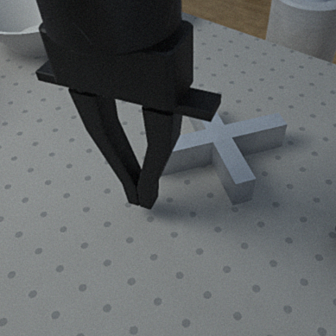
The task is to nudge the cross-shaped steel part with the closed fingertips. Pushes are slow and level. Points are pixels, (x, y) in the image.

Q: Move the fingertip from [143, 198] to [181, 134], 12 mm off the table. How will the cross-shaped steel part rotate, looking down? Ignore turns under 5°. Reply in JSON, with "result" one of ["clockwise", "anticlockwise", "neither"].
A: {"result": "clockwise"}
